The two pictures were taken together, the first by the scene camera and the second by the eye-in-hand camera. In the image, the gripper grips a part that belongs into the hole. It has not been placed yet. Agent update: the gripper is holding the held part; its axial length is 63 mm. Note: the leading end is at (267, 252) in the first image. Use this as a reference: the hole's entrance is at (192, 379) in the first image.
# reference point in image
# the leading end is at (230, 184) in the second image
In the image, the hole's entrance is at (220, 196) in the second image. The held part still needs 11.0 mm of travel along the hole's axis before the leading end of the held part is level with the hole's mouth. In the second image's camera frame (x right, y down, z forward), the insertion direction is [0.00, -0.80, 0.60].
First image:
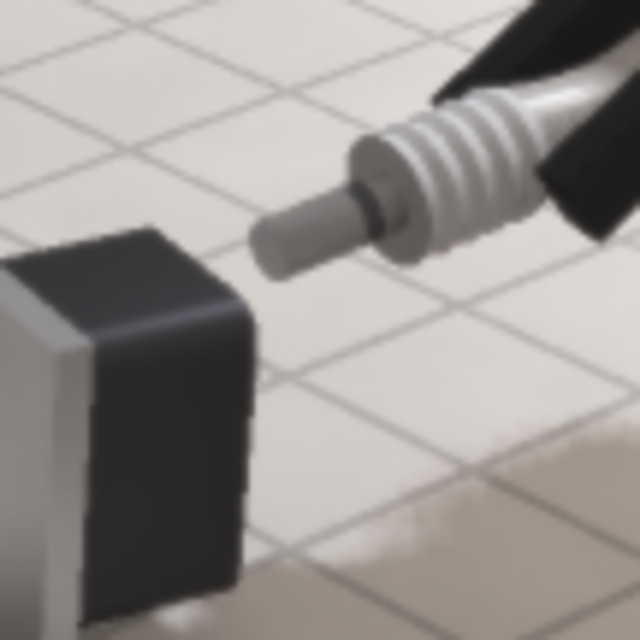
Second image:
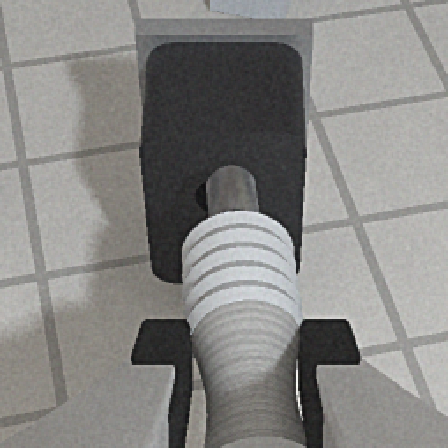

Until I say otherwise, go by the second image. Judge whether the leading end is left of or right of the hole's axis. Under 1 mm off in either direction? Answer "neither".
Right
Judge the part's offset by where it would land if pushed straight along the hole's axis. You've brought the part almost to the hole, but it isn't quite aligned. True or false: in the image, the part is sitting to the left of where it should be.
False
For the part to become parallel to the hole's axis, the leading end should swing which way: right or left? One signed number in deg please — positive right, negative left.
4
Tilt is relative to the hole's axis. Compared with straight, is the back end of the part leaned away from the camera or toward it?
Toward the camera
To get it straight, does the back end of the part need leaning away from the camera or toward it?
Away from the camera
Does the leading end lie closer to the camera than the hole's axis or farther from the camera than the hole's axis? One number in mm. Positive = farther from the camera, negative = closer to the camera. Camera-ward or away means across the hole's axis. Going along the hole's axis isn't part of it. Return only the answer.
-14.4
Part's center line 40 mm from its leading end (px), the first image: (527, 143)
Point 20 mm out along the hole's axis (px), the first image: (329, 347)
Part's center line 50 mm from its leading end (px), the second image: (252, 404)
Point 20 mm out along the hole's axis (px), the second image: (218, 279)
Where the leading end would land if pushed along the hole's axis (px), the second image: (231, 139)
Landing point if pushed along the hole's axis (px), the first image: (190, 269)
